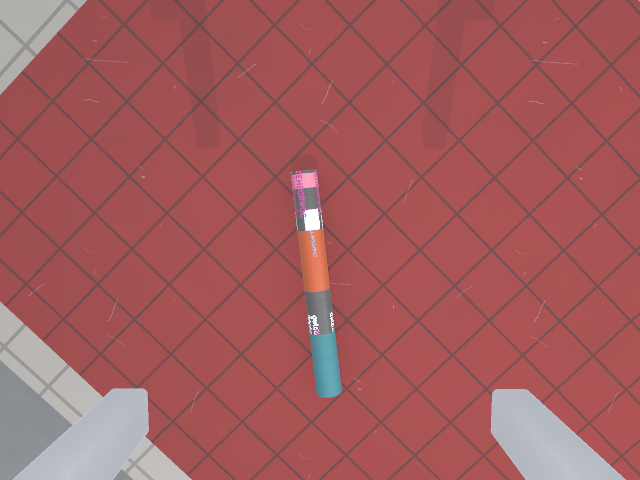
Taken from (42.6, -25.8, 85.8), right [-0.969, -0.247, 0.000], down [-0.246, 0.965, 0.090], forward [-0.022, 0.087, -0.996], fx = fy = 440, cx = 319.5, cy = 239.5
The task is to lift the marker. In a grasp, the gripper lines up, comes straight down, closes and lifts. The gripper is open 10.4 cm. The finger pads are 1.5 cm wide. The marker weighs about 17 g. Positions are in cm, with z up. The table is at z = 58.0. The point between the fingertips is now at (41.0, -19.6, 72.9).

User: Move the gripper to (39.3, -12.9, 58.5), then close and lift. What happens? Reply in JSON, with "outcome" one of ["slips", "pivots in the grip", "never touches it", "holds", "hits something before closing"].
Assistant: {"outcome": "never touches it"}
